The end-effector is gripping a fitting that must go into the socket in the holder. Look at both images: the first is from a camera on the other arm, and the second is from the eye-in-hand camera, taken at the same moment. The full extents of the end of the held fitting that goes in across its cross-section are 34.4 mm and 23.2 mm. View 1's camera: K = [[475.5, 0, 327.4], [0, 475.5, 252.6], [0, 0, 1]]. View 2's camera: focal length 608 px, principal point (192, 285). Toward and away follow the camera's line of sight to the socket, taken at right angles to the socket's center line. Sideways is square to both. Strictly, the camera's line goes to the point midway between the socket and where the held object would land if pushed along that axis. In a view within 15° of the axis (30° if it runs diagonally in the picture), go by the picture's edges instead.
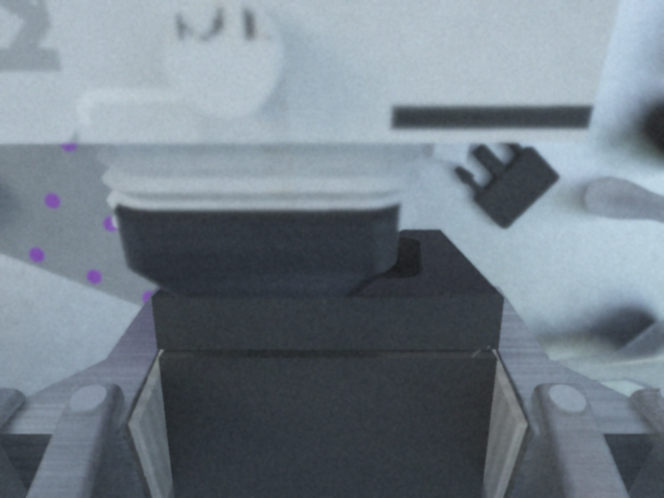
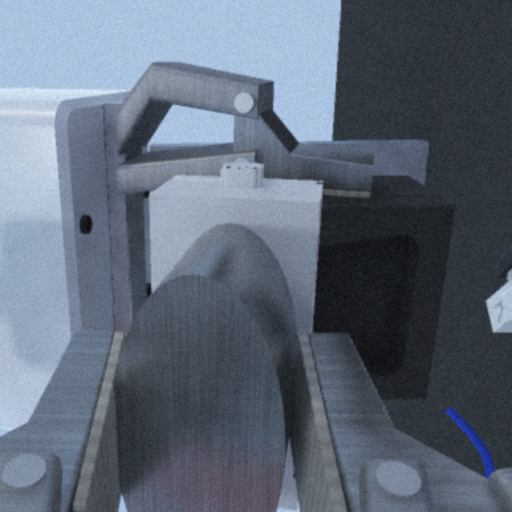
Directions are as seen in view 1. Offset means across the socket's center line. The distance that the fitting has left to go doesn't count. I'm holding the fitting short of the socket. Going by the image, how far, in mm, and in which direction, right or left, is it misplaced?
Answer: 8.4 mm, left
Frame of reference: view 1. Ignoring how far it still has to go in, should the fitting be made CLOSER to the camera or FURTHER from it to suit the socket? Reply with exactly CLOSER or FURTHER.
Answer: FURTHER
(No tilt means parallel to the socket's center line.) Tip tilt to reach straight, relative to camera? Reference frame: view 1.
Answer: 11° toward the camera.
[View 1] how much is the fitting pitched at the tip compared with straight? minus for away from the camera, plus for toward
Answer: -11°
